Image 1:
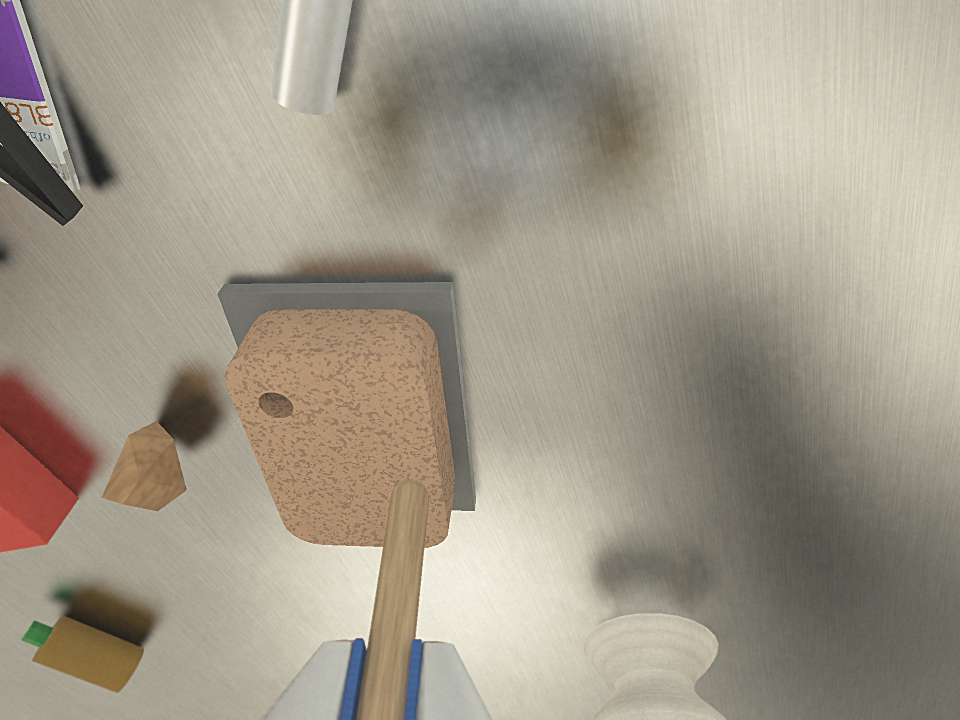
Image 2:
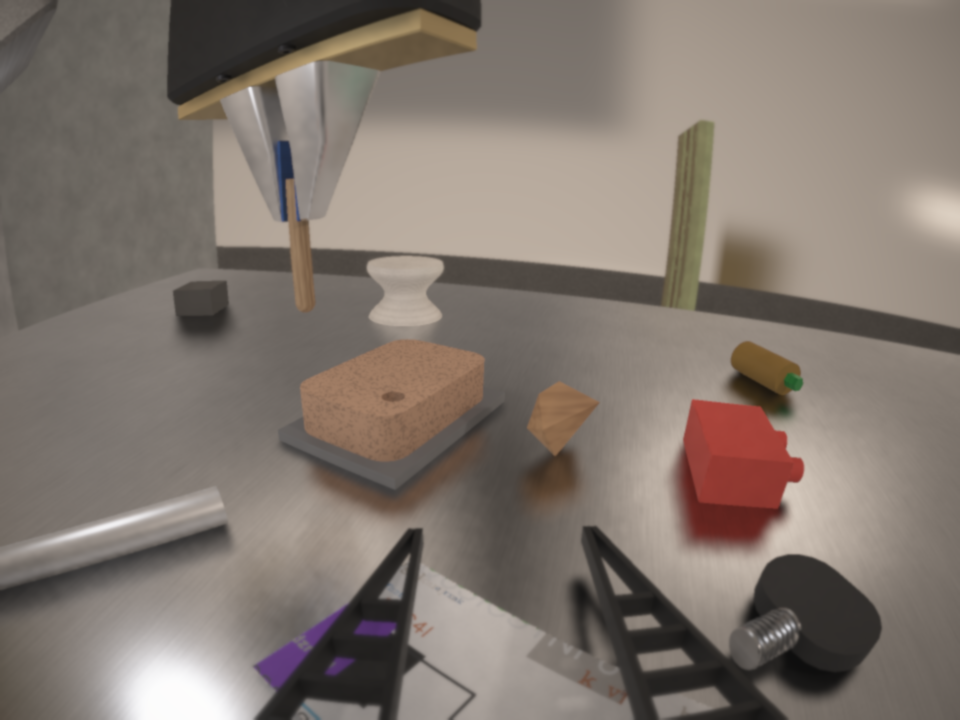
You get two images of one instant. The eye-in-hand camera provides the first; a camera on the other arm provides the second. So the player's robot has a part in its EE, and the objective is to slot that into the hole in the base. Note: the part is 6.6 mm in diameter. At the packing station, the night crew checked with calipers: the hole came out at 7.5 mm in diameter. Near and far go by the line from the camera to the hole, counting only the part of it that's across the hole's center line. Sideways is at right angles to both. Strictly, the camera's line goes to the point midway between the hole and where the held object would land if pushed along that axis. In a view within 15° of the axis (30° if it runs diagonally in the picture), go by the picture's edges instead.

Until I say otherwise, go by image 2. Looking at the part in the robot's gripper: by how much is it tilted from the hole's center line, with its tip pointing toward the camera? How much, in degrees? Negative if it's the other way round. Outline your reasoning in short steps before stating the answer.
If it were straight, the part would be seen about 75° from end-on
It's seen about 78° from end-on
Its rear end leans 78 - 75 = 3° away from the camera, so its tip points toward the camera
Final answer: 3

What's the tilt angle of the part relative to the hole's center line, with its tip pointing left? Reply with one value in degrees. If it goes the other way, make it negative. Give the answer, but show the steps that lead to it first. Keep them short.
Tip at [306, 312]
20 mm back along its center line: [300, 251]
If it were straight, that would be at [303, 251]
The difference has a component of 2.9 px left
At about 3.08 px/mm, that's 2.9 / 3.08 = 0.9 mm
Its rear end leans asin(0.9 / 20) = 3° that way, so its tip points right
Final answer: -3

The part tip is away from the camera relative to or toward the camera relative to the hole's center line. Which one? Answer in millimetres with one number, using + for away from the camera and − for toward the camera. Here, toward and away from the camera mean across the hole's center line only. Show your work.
Image 2: tip at [306, 312], hole at [393, 396]
Image 1: tip at [411, 483], hole at [275, 405]
Let g be the gap along the axis, d the offset away from image 2's camera, and s the offset to the right in image 2
s ≈ -26.3 mm
In image 2 it looks 28.3 mm out along the axis: 0.91 g + 0.42 d + 0.04 s = 28.3
In image 1 it looks 26.7 mm across the axis (right is positive): 0.97 d - 0.25 s = 26.7
Solving: g = 22.7 mm, d = 20.7 mm
Final answer: 20.7

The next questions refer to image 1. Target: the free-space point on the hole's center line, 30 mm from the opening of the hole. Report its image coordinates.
[220, 522]

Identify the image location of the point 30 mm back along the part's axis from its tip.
[390, 650]

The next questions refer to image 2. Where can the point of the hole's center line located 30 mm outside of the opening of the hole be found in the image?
[391, 302]

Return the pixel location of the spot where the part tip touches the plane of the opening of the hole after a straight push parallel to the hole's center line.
[311, 376]

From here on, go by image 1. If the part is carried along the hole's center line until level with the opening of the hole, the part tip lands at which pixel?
[430, 396]

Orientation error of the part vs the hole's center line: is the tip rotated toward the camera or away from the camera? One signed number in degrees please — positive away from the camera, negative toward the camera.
1

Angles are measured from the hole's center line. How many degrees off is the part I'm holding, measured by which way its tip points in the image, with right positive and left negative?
-4°

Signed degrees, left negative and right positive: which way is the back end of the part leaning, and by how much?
+4°
